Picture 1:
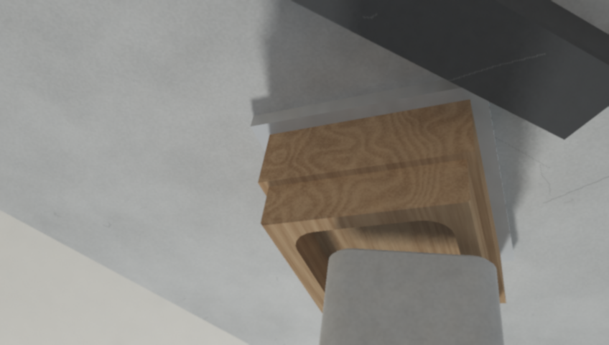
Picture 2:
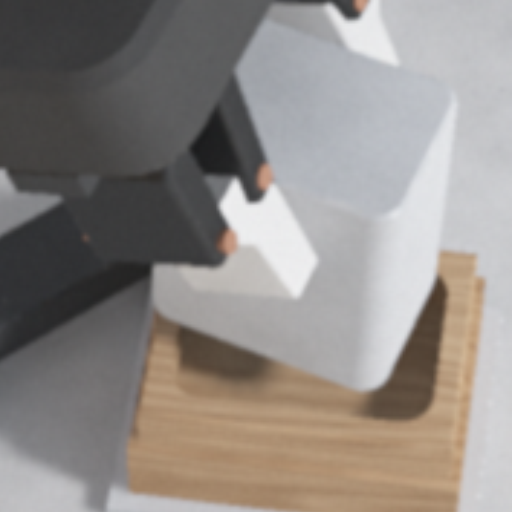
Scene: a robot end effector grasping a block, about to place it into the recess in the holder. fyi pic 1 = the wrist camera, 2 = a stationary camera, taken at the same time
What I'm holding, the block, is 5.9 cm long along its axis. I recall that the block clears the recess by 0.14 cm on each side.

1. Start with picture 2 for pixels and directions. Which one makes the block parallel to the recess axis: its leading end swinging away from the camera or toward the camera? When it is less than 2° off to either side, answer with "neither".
neither

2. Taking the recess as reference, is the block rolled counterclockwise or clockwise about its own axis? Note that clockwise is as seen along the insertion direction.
Clockwise

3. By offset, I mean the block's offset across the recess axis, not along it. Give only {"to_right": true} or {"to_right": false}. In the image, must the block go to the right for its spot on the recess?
{"to_right": true}

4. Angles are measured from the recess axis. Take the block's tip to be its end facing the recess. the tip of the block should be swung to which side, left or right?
right

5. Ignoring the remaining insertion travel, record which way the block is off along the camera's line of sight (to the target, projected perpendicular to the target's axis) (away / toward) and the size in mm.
Away, 4.9 mm

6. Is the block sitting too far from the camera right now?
Yes
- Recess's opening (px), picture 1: (392, 286)
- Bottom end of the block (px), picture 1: (406, 304)
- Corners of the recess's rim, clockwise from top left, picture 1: (287, 234), (449, 217), (481, 329), (351, 334)
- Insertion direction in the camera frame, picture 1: [0.13, -0.75, 0.65]
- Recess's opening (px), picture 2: (310, 330)
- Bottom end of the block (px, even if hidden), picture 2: (294, 288)
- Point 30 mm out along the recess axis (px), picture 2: (312, 243)
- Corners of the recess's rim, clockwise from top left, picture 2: (195, 239), (451, 269), (430, 426), (165, 394)
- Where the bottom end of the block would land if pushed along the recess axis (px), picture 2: (294, 309)
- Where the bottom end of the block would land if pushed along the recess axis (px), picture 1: (406, 276)

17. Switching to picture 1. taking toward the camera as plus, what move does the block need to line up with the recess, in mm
-4.9 mm
